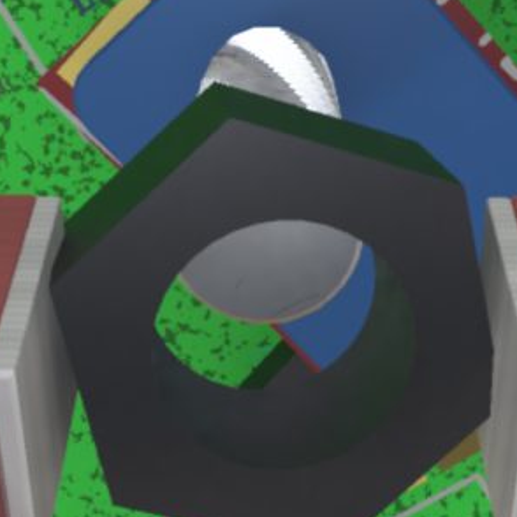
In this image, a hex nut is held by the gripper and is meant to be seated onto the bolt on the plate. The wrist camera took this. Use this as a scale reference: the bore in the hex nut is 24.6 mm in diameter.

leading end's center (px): [261, 282]
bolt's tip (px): [263, 230]
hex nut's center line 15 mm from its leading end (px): [278, 329]
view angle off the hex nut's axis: 19 deg
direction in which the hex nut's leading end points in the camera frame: [-0.14, -0.31, 0.94]
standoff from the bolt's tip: 0.0114 m
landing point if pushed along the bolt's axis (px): [262, 252]

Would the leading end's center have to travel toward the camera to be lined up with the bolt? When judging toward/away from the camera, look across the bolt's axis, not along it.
yes

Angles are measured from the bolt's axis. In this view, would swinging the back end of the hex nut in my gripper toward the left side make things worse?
No
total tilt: 7 deg
